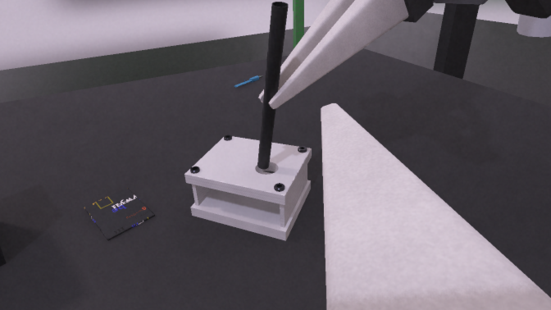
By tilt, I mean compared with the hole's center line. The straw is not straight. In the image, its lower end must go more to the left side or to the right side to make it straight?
right

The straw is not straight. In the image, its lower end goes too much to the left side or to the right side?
left

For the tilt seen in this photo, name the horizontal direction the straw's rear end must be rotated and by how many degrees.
Left, 7°

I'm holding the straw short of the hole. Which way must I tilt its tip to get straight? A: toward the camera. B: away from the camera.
A

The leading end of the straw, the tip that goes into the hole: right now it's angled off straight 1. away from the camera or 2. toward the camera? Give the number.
1

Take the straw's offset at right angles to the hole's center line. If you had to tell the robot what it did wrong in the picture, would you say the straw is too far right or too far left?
I'd say it's too far left.
